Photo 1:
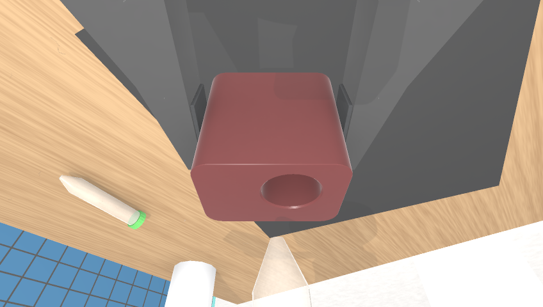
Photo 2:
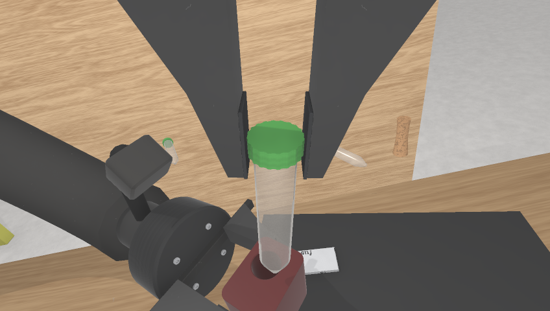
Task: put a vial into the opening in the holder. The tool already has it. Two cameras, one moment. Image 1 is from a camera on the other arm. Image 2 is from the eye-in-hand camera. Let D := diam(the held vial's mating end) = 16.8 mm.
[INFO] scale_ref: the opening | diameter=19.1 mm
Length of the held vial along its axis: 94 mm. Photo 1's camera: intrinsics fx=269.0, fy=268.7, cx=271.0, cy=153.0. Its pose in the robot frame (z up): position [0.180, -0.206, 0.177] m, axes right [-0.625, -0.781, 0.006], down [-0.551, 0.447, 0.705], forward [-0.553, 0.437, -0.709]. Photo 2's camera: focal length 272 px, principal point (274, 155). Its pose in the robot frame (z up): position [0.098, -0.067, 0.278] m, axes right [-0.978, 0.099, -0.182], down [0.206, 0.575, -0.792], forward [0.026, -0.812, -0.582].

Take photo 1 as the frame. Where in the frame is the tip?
(276, 238)
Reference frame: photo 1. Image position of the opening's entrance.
(291, 192)
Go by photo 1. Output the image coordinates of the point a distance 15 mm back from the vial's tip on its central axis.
(280, 290)
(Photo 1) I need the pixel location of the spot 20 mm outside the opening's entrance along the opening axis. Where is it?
(294, 256)
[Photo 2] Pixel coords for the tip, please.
(274, 270)
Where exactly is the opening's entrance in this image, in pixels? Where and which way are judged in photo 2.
(266, 264)
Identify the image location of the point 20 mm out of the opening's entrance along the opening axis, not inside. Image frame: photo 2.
(261, 246)
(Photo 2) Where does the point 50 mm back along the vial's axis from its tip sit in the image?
(275, 214)
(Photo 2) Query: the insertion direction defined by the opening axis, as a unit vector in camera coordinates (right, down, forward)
[0.12, 0.77, 0.63]
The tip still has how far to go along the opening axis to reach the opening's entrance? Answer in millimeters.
10.3 mm
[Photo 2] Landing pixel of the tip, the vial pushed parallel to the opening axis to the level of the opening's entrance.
(277, 278)
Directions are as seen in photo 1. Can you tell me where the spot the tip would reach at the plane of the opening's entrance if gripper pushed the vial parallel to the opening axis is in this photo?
(276, 209)
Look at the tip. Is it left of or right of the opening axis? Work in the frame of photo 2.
Right
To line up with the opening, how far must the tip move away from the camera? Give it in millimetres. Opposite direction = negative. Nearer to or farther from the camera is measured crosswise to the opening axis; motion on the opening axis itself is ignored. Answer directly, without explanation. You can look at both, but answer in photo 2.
11.1
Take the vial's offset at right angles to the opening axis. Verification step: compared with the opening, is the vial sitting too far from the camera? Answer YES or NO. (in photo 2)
NO
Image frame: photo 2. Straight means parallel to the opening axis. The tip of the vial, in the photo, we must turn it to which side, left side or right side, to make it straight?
right
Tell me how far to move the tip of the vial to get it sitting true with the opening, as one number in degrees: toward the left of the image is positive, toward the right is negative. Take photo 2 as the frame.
-7°
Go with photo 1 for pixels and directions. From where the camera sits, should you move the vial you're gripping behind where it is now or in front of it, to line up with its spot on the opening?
In front
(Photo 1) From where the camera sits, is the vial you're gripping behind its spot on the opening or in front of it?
Behind
